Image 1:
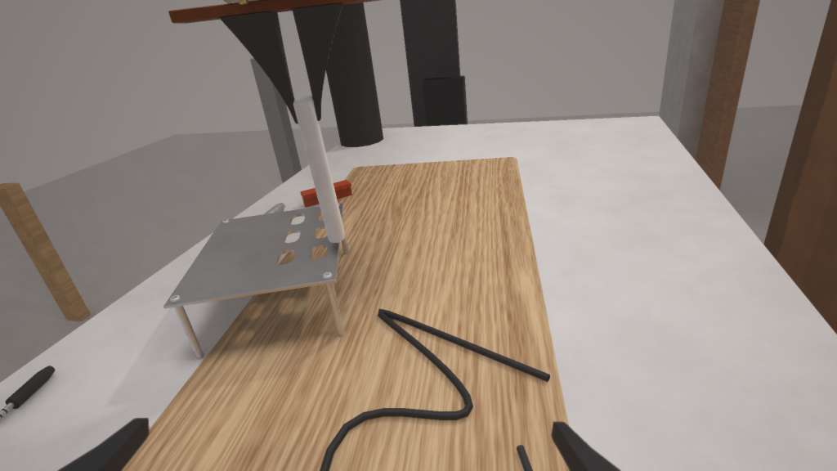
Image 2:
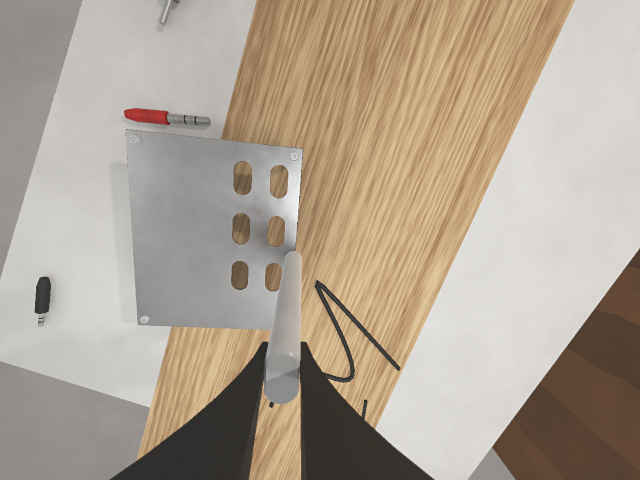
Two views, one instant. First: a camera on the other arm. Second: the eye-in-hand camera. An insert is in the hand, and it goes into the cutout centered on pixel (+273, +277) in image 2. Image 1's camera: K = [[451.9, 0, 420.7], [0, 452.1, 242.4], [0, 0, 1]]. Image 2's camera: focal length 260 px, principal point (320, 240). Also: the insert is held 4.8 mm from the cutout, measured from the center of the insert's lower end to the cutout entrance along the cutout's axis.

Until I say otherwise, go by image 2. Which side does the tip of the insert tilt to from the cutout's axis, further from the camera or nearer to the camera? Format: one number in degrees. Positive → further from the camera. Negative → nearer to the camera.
-4
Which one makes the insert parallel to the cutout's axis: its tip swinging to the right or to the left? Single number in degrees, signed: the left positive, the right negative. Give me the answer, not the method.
+1
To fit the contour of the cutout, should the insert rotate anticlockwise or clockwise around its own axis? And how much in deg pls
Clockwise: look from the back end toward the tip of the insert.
clockwise, 1°
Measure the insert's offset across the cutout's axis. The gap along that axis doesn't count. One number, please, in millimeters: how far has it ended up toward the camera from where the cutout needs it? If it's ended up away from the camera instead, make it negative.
+12.5 mm
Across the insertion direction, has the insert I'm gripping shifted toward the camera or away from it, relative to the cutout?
It has shifted toward the camera.
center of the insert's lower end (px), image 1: (336, 236)
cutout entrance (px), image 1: (318, 251)
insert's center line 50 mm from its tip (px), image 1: (320, 171)
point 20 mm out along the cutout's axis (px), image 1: (312, 226)
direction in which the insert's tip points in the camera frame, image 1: [0.12, 0.85, 0.52]
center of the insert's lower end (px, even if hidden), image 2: (293, 265)
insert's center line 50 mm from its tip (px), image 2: (289, 303)
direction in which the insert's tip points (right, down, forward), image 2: [-0.06, -0.28, 0.96]
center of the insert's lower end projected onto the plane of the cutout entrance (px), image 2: (293, 263)
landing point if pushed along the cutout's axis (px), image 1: (338, 241)
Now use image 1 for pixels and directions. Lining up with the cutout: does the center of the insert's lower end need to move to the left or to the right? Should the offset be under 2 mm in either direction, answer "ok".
left
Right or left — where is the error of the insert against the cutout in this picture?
Right
